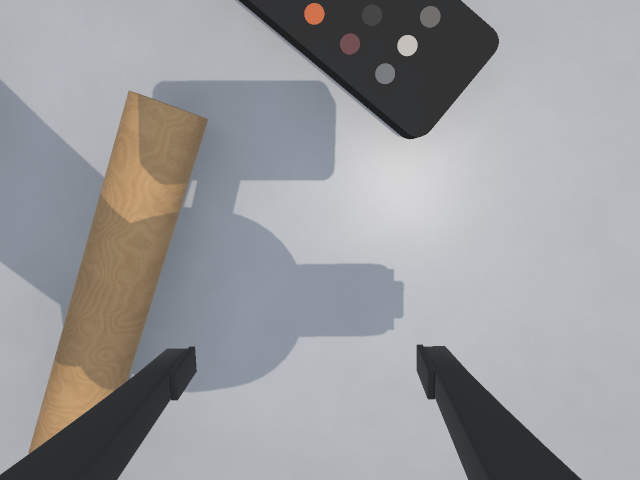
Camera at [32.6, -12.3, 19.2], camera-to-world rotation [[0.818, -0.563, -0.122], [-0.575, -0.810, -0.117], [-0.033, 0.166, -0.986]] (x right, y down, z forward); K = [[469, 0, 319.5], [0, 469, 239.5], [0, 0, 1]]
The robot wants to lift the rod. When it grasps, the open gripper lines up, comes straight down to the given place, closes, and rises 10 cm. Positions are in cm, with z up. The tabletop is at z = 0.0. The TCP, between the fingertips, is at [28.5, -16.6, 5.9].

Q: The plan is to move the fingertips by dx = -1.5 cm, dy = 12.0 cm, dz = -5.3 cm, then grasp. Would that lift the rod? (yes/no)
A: no
